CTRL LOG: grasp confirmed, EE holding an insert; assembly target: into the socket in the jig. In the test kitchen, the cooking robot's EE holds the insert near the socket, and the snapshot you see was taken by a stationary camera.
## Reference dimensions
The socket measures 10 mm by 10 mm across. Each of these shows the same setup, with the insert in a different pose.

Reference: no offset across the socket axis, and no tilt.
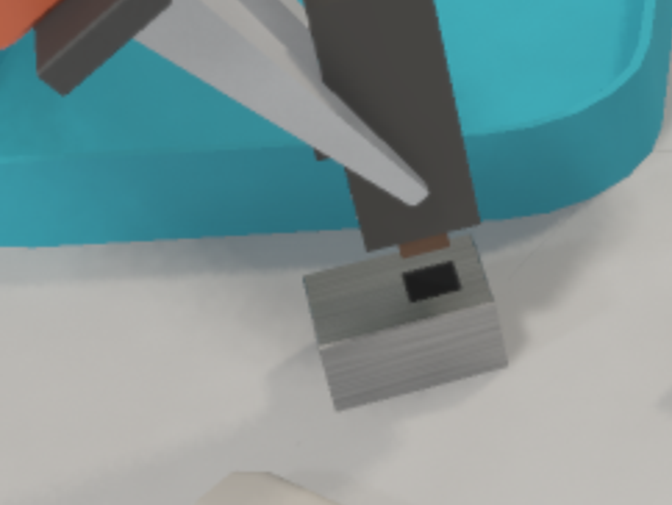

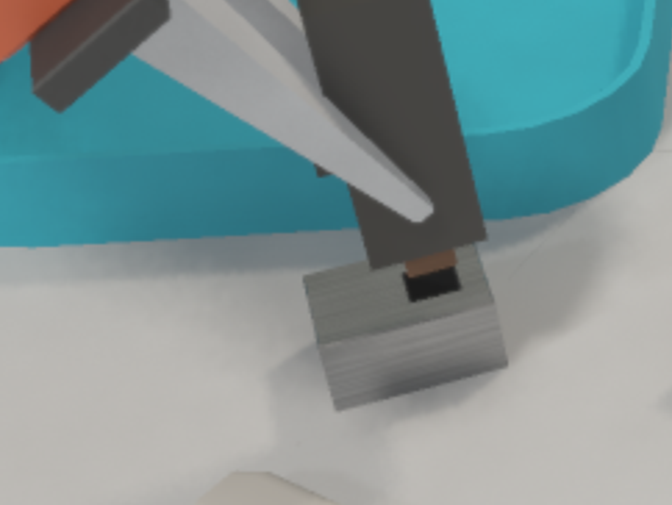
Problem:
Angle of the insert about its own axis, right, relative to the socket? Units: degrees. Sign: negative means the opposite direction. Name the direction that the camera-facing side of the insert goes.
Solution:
0.0
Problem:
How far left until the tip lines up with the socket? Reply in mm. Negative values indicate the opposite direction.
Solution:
+0.6
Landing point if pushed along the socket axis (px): x=441, y=310

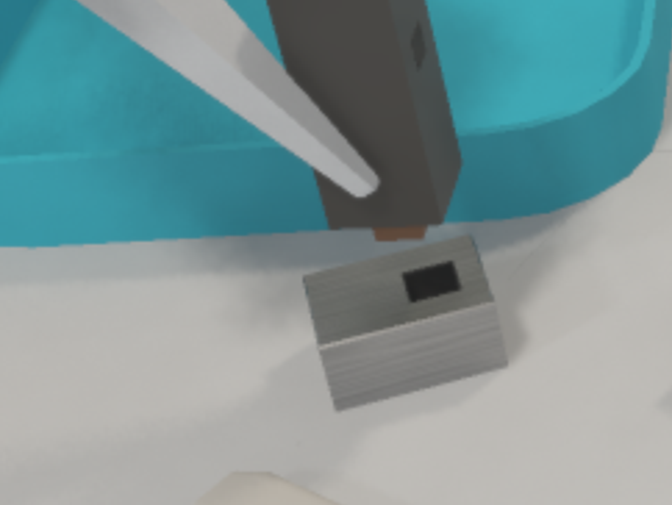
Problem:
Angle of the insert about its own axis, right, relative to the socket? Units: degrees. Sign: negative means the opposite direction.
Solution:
-21.3
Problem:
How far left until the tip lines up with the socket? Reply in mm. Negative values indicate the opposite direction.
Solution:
-2.6
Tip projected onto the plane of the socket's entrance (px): x=415, y=273
